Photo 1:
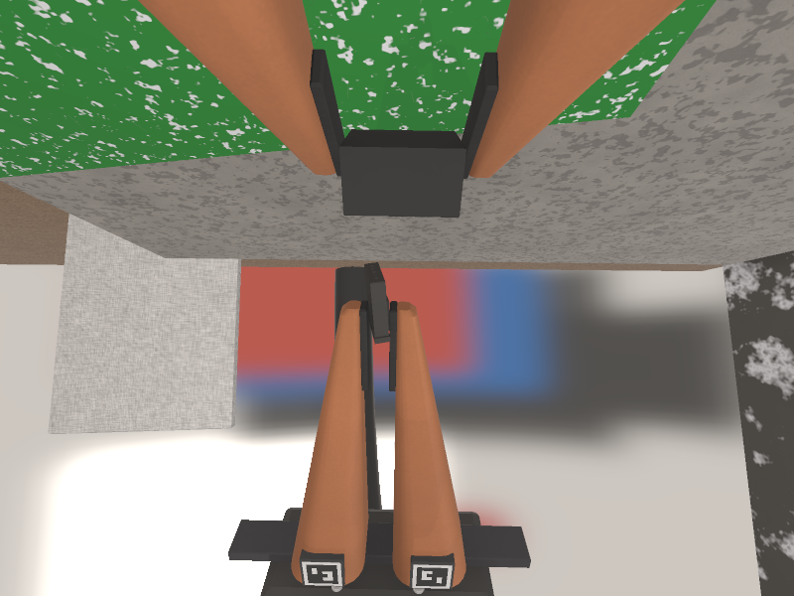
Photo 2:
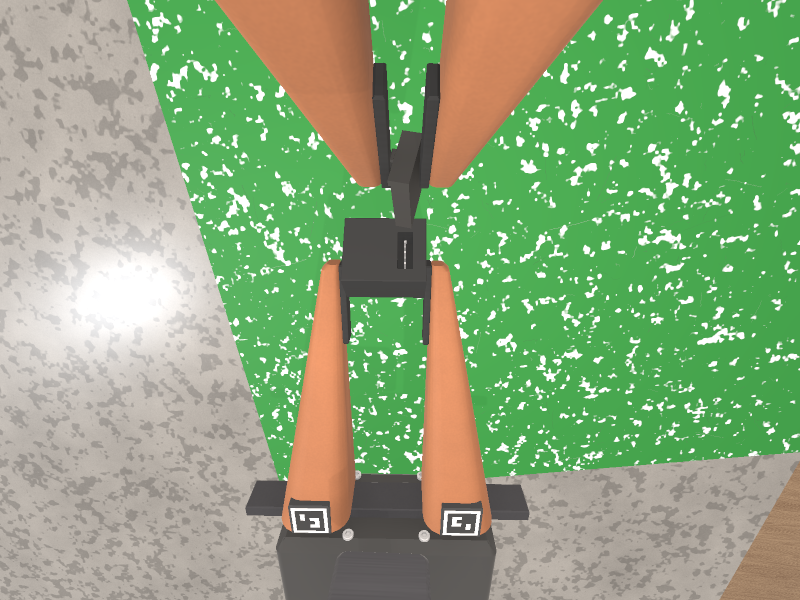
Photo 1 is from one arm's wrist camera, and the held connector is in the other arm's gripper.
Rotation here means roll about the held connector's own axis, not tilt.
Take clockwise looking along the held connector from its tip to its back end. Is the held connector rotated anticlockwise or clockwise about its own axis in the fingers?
Anticlockwise
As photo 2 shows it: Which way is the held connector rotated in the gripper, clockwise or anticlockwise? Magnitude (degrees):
12.7° clockwise
